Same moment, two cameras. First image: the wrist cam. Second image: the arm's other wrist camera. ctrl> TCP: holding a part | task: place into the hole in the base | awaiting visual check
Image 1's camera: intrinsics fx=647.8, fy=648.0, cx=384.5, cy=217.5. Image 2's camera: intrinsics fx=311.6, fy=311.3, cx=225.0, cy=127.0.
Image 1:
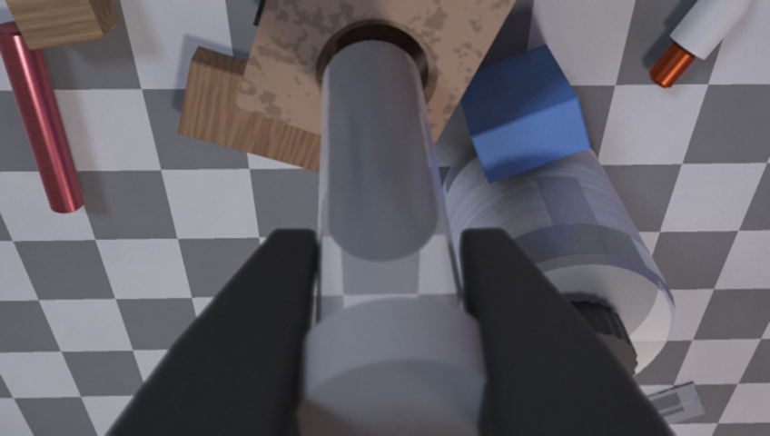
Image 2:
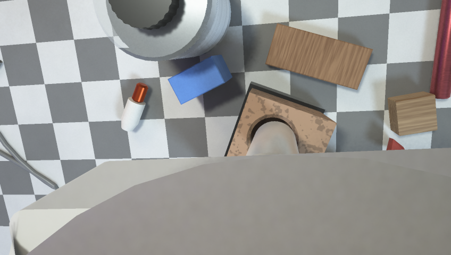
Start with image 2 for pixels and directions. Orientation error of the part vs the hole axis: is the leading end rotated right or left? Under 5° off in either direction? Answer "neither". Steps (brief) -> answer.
Leading end at (274, 141)
20 mm back along its center line: (273, 150)
If it were straight, that would be at (276, 150)
The difference has a component of 2.5 px left
At about 2.13 px/mm, that's 2.5 / 2.13 = 1.2 mm
Its back end leans asin(1.2 / 20) = 3° that way, so its leading end points right
Answer: neither

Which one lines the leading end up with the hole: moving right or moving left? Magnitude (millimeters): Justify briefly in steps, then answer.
Leading end at (274, 141), hole at (272, 139)
Gap along the axis ≈ 3.5 mm
Pushed straight in, it lands at (274, 140)
Its miss has a component of 2.0 px right
Scale that way ≈ 1.85 px/mm
Offset = 2.0 / 1.85 = 1.1 mm
Answer: 1.1 mm left
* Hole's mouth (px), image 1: (376, 77)
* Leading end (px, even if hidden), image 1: (371, 84)
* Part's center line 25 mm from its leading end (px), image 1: (376, 147)
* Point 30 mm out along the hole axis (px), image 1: (374, 152)
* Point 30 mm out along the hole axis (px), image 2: (274, 153)
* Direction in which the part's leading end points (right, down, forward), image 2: [0.17, -0.17, 0.97]
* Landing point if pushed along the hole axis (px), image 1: (371, 76)

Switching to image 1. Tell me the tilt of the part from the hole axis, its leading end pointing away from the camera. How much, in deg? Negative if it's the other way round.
0
